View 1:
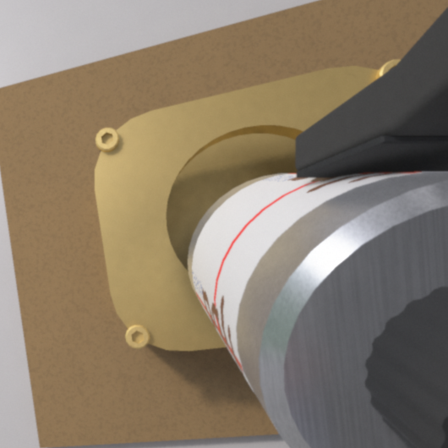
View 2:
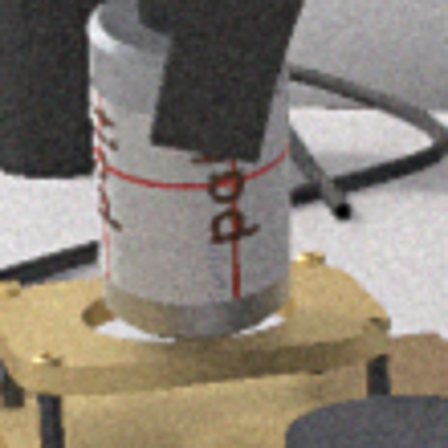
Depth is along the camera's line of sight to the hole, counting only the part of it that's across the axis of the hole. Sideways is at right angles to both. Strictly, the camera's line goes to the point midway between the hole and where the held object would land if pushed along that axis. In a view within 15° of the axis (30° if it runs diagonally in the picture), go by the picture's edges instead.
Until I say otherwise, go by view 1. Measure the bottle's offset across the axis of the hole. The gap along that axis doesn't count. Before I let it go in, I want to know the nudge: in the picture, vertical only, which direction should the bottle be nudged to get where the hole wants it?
Up

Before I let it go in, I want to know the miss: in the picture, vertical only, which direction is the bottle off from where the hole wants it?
Down

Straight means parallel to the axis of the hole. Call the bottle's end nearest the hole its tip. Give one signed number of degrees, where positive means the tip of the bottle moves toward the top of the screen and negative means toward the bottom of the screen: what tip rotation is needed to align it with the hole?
-14

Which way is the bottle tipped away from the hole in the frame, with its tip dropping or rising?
rising

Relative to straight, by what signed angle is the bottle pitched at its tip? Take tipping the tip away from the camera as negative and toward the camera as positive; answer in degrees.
-6°

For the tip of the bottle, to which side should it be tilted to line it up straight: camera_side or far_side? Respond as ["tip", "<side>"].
["tip", "camera_side"]
